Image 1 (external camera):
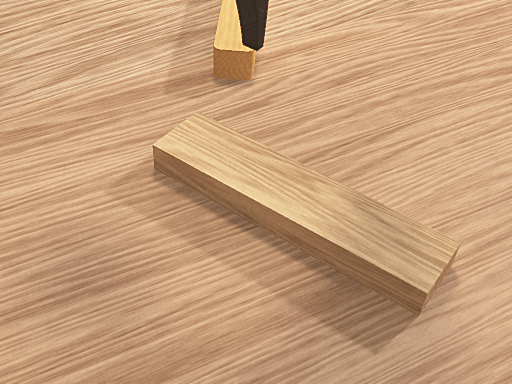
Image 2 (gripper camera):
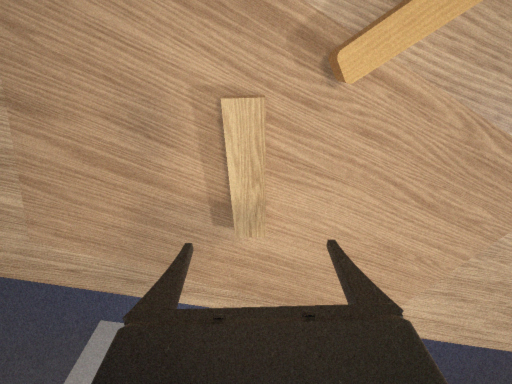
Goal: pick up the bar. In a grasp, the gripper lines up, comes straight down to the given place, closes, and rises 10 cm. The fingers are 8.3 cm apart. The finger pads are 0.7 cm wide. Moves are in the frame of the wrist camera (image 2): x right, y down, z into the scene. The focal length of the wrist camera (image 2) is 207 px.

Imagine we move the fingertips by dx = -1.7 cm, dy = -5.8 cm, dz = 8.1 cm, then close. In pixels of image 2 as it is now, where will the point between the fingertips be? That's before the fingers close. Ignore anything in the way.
(242, 166)

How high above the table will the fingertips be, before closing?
1.2 cm

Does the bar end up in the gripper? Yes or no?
Yes

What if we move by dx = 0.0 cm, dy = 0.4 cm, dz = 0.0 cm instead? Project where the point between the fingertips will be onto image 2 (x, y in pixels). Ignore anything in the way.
(260, 251)

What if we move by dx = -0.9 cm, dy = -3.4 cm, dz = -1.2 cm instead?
(244, 189)

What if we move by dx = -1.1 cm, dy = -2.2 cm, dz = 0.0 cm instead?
(241, 209)

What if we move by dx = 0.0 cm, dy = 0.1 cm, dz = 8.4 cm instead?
(258, 224)

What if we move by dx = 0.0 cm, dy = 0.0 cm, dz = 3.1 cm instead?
(259, 234)

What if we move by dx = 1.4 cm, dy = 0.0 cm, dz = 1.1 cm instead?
(279, 240)

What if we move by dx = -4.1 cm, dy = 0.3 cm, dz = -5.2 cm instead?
(151, 288)

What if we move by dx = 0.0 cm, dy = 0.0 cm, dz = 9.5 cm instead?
(258, 221)
